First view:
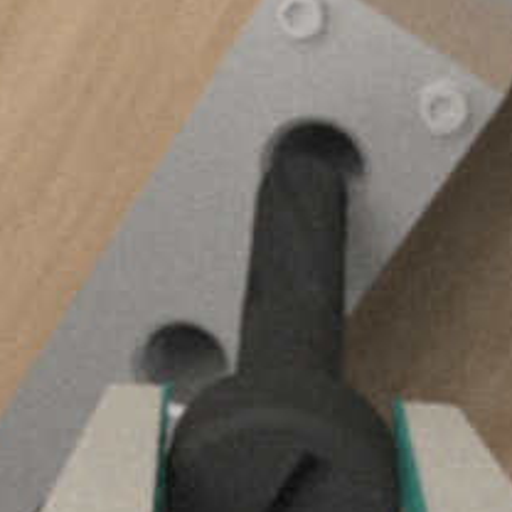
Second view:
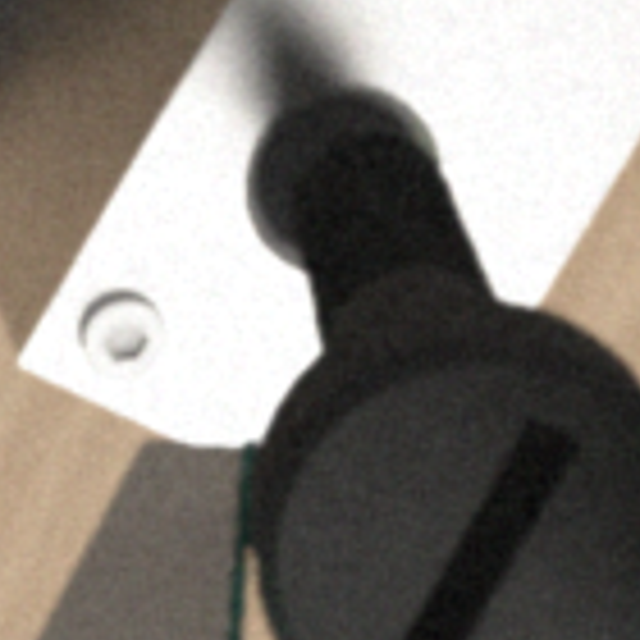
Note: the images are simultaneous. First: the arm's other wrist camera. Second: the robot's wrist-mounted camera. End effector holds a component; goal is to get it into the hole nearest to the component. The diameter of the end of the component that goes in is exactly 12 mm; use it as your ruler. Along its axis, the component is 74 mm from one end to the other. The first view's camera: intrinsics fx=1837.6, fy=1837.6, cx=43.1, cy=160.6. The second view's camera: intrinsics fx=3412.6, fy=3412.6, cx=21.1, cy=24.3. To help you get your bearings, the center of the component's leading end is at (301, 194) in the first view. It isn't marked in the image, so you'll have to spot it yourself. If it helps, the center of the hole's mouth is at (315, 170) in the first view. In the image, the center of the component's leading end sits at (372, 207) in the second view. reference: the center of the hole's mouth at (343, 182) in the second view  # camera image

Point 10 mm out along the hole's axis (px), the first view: (299, 192)
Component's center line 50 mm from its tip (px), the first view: (287, 387)
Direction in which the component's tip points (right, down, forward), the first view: [0.16, -0.39, 0.91]
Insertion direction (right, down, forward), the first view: [0.34, -0.27, 0.90]
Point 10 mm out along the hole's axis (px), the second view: (378, 230)
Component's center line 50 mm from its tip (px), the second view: (436, 415)
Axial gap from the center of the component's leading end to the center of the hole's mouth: 8 mm
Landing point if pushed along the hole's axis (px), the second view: (344, 170)
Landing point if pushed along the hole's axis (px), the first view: (314, 177)

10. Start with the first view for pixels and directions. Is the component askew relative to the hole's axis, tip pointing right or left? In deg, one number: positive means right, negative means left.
-11

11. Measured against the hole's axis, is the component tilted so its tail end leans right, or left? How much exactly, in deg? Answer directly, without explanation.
Right, 11°

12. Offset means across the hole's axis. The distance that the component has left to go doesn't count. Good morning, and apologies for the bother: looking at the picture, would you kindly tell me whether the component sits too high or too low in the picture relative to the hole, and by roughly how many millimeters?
Too low, by 1 mm

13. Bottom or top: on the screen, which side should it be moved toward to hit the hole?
top

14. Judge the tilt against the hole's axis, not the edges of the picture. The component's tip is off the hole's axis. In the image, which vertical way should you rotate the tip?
Down

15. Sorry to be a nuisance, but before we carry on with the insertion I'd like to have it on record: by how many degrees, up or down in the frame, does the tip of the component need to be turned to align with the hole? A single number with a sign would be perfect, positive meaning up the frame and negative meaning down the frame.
-7°

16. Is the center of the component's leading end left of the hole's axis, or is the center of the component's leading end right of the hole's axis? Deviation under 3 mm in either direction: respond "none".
none

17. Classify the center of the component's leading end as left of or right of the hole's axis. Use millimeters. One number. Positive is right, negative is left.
0

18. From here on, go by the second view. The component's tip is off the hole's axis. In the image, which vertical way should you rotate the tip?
Up

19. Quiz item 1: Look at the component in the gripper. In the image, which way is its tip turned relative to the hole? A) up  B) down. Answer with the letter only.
B
